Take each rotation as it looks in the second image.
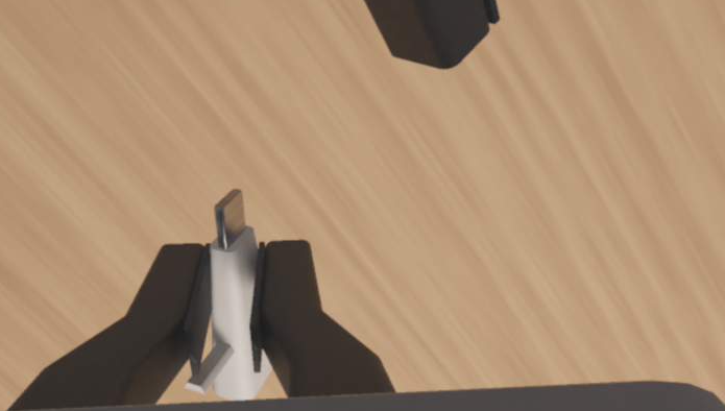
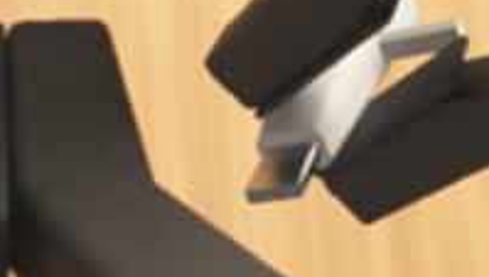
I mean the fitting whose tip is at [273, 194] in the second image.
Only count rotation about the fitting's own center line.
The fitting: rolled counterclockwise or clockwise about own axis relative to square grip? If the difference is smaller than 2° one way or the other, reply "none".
clockwise
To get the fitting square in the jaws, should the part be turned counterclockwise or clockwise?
counterclockwise
